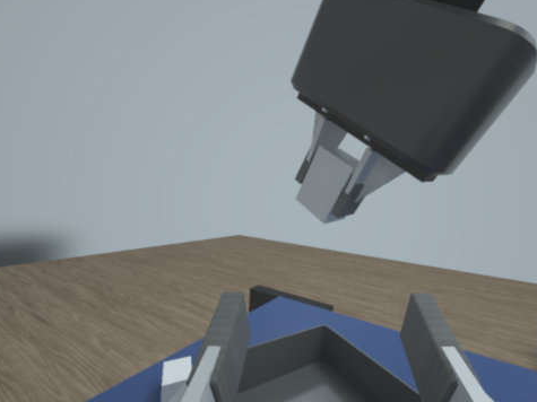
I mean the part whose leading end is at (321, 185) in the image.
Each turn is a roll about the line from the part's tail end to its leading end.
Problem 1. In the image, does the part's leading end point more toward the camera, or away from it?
Toward
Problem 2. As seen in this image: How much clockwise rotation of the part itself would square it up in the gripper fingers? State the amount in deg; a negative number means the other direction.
3
